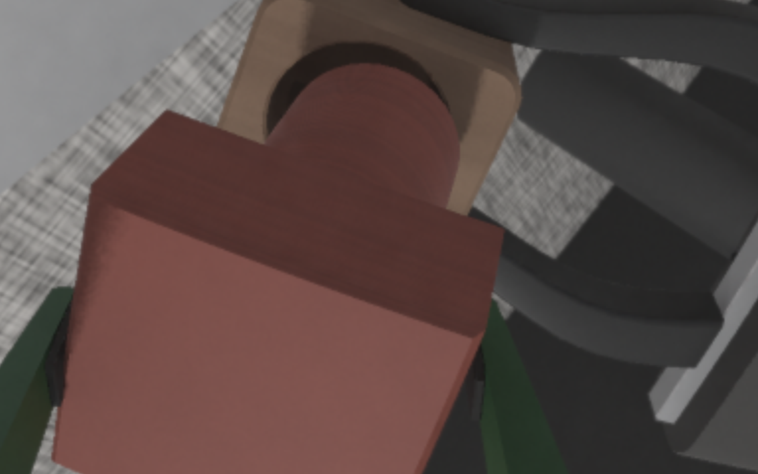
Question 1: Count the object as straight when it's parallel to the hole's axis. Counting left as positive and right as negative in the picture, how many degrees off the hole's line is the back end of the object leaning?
9°
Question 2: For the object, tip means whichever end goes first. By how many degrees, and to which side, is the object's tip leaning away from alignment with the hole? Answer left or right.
9 degrees, right
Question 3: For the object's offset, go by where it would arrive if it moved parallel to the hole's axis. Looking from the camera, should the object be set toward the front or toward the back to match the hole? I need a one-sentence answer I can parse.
It should be set toward the front.
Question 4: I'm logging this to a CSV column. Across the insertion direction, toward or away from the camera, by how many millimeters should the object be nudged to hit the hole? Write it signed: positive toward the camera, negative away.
0.7
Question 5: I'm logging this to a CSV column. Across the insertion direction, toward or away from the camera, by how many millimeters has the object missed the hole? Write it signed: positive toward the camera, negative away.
-0.7
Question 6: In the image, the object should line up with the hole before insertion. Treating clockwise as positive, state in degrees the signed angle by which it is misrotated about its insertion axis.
-5°
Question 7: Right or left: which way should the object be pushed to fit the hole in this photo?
It should be pushed to the left.
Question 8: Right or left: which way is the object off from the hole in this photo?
It's off to the right.
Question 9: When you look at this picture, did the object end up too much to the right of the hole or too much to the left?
right
